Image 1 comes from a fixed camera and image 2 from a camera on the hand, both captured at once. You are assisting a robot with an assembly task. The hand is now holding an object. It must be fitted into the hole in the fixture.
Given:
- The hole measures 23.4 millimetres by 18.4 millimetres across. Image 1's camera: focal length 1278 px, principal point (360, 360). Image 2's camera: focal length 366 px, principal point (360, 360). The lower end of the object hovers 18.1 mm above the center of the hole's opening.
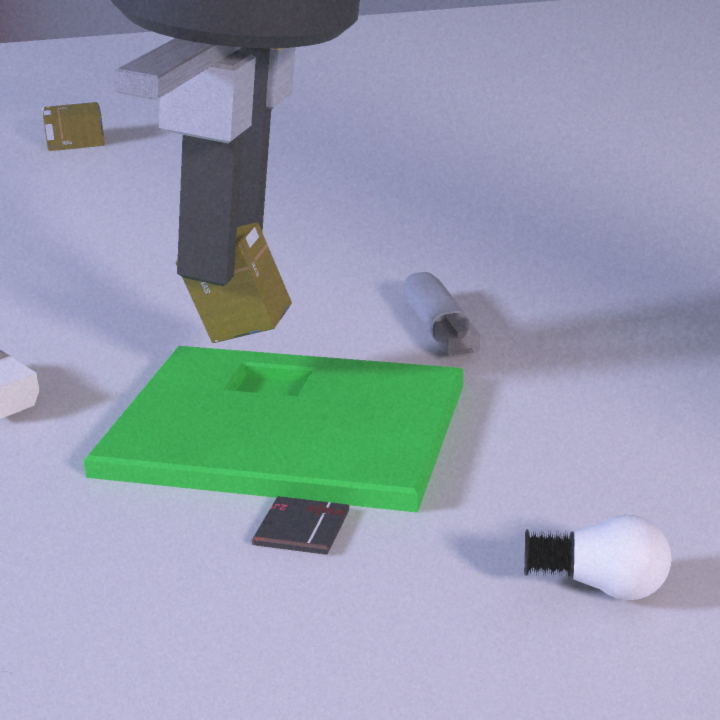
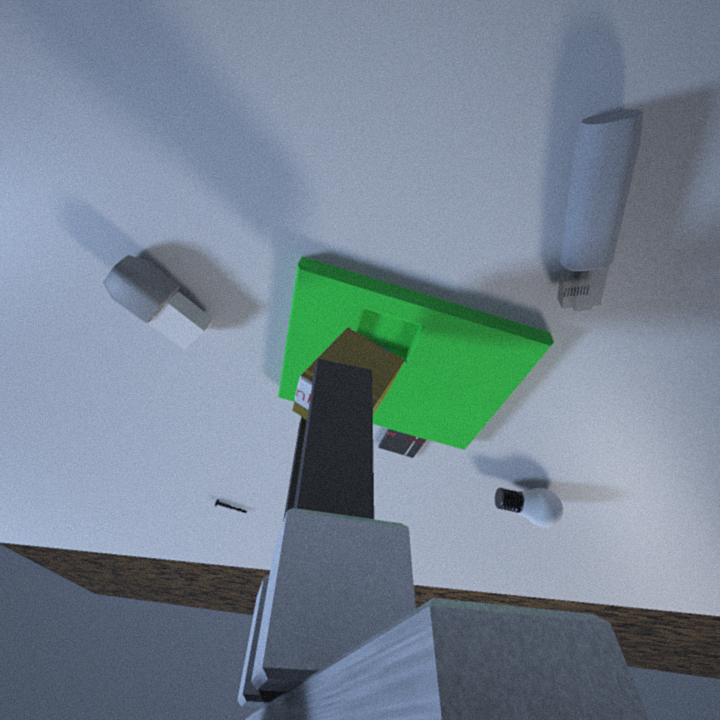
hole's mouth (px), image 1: (270, 378)
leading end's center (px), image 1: (252, 324)
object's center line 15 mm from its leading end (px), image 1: (234, 282)
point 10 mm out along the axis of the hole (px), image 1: (267, 350)
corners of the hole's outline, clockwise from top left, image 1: (244, 363), (312, 368), (296, 394), (226, 388)
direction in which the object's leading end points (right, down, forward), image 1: [0.35, 0.86, 0.37]
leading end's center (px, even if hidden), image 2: (369, 359)
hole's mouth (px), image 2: (386, 336)
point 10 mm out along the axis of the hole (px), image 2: (383, 352)
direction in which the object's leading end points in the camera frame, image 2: [0.46, -0.56, 0.69]
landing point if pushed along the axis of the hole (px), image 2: (375, 329)
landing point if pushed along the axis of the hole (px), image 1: (256, 374)
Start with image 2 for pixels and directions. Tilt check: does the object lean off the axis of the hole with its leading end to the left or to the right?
right
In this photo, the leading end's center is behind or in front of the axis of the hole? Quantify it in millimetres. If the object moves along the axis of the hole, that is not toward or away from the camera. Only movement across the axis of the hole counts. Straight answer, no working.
in front, 3 mm
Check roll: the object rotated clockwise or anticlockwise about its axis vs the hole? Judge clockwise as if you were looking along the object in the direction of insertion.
clockwise
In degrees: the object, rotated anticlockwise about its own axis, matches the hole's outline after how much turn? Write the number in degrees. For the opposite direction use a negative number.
2
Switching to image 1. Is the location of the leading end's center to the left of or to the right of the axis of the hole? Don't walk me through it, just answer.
left
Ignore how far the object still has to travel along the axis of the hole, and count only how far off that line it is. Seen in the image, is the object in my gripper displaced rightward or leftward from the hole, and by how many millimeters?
Leftward, 4 mm
